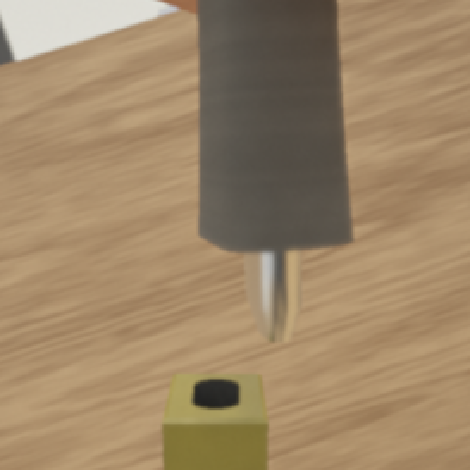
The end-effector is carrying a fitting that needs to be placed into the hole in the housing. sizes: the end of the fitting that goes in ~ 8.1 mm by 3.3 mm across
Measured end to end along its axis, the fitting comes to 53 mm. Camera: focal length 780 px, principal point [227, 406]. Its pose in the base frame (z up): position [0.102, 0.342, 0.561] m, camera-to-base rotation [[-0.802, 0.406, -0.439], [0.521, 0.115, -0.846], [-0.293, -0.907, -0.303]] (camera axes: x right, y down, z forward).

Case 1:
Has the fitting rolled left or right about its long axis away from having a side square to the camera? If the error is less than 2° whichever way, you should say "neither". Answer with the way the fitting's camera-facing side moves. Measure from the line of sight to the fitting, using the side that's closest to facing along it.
right
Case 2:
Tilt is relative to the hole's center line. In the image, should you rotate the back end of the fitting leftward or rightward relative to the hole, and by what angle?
Rightward, 3°
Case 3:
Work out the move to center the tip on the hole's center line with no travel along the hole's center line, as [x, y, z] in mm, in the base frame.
[1.8, -6.1, 1.5]
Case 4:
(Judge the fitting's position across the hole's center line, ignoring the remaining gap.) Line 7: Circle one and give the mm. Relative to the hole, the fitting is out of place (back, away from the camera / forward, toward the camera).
Forward, toward the camera, 4.0 mm
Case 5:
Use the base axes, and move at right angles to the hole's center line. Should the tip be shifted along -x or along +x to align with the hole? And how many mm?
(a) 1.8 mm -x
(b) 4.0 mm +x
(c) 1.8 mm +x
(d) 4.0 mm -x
c
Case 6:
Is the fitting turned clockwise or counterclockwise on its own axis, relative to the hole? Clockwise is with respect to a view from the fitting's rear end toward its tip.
counterclockwise
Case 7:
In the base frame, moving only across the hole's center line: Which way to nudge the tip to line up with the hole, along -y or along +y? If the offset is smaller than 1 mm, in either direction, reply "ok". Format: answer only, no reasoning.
-y
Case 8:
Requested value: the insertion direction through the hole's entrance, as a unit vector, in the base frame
[0.24, -0.17, -0.96]
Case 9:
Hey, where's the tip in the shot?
[274, 334]
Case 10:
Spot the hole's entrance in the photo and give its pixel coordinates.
[216, 393]
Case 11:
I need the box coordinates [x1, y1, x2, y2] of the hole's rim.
[191, 378, 240, 409]
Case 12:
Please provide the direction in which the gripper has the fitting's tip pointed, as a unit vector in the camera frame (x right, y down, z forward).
[0.05, 0.94, 0.34]
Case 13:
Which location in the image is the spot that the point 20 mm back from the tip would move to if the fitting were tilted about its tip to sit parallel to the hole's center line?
[279, 82]
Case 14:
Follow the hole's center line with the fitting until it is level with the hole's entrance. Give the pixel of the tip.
[272, 407]
